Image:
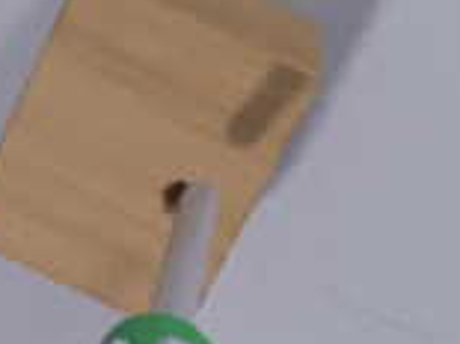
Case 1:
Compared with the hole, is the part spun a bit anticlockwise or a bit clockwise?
anticlockwise

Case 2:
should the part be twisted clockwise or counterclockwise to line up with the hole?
clockwise

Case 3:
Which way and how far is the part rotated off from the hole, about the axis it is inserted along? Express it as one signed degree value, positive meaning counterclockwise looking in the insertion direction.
+23.9°

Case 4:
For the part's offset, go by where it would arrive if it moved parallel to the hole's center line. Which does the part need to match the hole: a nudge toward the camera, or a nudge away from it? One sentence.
It needs a nudge away from the camera.

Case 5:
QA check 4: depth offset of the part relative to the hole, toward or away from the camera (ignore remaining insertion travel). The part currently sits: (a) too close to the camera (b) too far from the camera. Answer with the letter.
a

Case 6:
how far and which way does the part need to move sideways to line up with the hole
2.7 mm left

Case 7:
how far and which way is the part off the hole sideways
2.7 mm right

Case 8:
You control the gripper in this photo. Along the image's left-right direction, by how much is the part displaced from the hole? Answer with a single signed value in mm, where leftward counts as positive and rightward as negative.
-2.7 mm

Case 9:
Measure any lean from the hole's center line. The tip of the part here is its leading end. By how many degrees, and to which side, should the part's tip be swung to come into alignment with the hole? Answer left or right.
2.0 degrees, left

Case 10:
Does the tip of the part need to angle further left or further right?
Further left

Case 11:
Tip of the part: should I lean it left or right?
Left.
